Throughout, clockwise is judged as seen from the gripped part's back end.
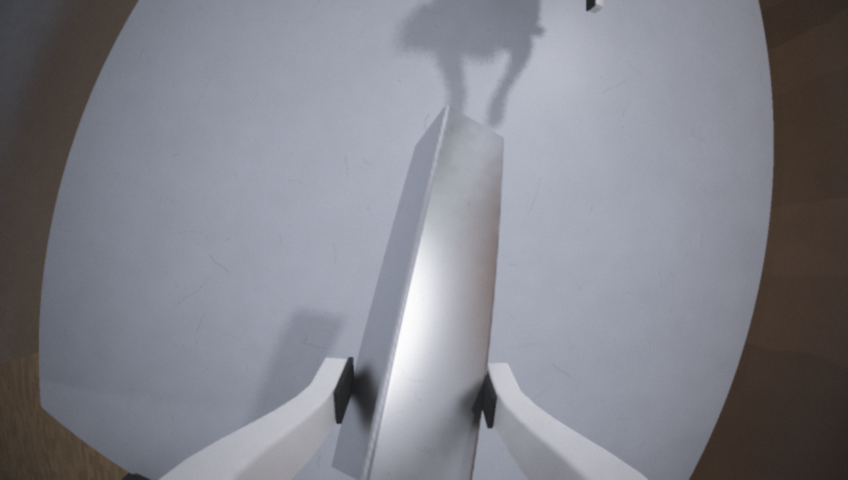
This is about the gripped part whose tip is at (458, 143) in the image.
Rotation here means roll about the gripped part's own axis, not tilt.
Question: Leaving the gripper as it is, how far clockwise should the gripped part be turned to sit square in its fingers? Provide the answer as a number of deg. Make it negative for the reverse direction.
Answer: -26
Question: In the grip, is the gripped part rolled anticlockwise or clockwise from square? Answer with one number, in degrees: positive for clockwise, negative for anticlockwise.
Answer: 26
